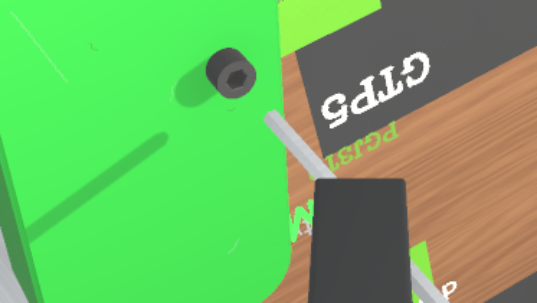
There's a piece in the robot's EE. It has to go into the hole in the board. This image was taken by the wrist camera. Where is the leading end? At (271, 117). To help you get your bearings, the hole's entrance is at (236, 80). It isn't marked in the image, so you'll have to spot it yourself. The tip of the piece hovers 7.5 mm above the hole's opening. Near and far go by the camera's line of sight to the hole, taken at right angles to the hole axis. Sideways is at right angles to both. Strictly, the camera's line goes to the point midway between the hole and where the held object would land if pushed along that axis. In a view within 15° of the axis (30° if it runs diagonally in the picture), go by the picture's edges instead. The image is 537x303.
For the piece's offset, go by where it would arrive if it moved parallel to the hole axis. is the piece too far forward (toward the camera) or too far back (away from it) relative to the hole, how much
too far back, 4.5 mm

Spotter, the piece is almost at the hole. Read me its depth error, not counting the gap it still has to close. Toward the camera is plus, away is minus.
-4.5 mm

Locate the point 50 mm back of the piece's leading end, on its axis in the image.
(434, 300)

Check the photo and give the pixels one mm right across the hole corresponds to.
6.0

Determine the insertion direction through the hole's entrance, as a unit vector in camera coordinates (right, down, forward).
[-0.50, -0.56, 0.66]

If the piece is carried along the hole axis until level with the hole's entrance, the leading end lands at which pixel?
(251, 95)

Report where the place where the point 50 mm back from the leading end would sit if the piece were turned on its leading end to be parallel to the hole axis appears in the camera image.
(434, 300)

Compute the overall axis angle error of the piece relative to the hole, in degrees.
0 degrees
